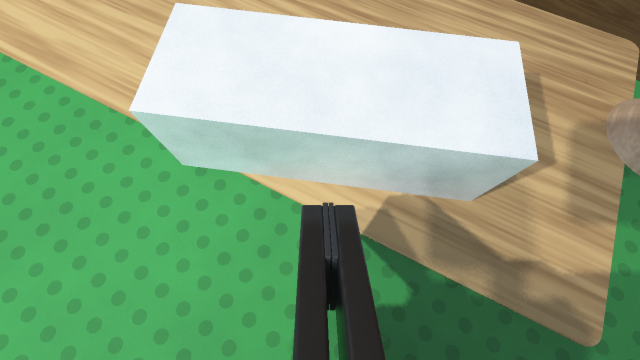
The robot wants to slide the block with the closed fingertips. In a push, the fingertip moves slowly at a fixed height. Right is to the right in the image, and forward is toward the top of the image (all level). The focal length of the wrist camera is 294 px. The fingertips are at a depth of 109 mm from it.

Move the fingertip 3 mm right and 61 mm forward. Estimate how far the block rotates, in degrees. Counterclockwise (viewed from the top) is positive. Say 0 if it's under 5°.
0
